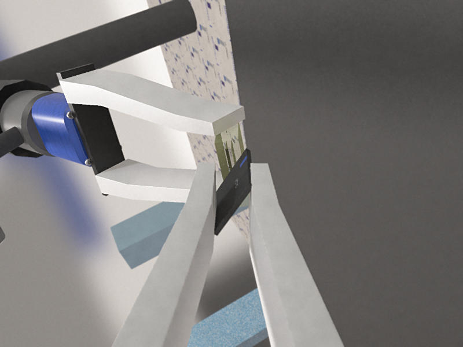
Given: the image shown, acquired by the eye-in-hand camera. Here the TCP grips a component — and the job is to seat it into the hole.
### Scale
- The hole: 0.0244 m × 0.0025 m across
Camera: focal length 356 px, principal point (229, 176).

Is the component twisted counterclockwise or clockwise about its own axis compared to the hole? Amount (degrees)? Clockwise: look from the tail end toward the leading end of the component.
43 deg clockwise

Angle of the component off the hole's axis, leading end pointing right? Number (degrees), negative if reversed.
0

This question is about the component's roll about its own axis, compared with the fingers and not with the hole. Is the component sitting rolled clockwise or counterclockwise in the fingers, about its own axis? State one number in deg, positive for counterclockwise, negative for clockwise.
-31

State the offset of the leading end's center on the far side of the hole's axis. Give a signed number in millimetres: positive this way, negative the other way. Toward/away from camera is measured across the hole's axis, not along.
-2.1

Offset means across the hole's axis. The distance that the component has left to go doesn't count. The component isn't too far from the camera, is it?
No, it isn't.

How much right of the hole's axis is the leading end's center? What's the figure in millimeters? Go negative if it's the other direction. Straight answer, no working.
-0.4
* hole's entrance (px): (233, 175)
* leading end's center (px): (232, 171)
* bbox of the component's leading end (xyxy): [216, 147, 250, 193]
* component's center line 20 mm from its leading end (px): (232, 194)
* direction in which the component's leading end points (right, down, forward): [0.01, -0.45, 0.89]

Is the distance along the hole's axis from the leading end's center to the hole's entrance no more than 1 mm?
yes
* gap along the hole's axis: 0.3 mm
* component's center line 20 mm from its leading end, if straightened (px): (232, 193)
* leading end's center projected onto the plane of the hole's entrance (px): (232, 170)
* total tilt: 1 deg
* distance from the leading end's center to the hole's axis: 2.2 mm
